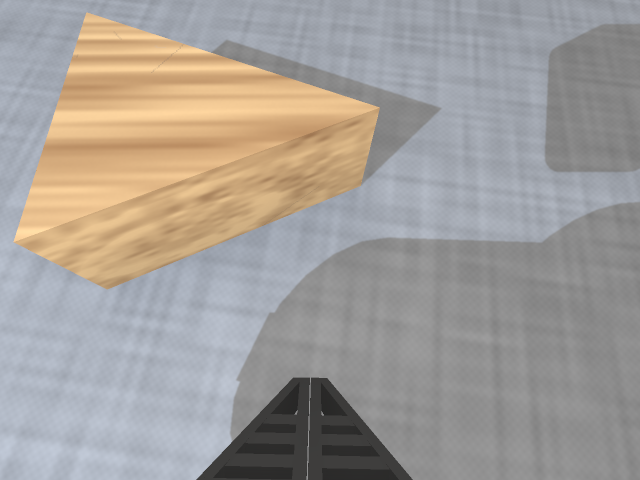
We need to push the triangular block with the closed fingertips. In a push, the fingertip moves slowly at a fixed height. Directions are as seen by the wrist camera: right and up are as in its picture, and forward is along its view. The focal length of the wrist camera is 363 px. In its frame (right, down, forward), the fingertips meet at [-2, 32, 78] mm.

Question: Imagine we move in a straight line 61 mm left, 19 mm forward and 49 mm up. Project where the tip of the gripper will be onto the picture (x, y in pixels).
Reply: [85, 178]

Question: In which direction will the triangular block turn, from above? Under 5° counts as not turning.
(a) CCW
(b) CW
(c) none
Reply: b
